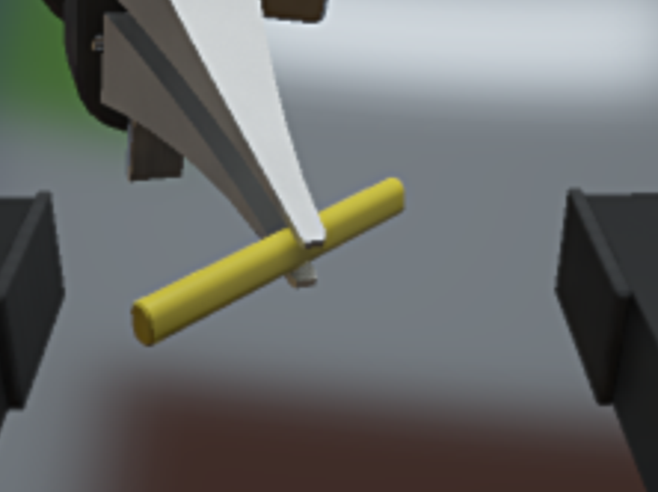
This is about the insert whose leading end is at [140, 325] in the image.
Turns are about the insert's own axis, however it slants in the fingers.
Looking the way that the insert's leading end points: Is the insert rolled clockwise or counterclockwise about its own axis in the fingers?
clockwise
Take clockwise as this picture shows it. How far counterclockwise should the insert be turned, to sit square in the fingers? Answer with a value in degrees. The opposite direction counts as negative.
-18
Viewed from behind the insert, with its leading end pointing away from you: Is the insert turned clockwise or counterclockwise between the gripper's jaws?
clockwise
